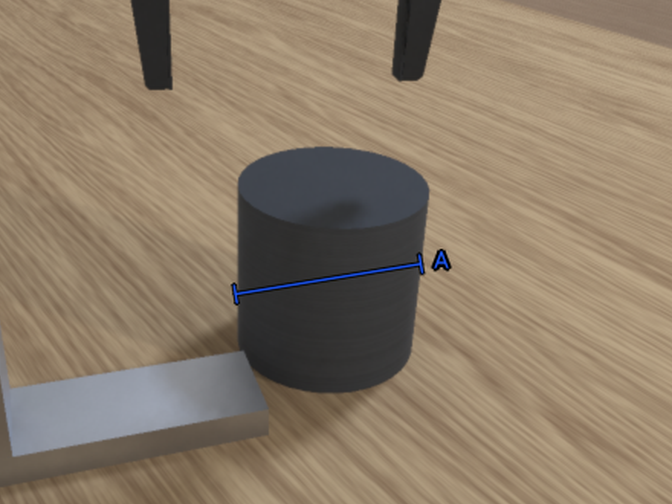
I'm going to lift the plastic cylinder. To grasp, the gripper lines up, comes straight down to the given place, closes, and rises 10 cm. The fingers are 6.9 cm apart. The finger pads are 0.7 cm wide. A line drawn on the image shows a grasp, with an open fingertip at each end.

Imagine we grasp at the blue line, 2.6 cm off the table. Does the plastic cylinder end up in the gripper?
Yes
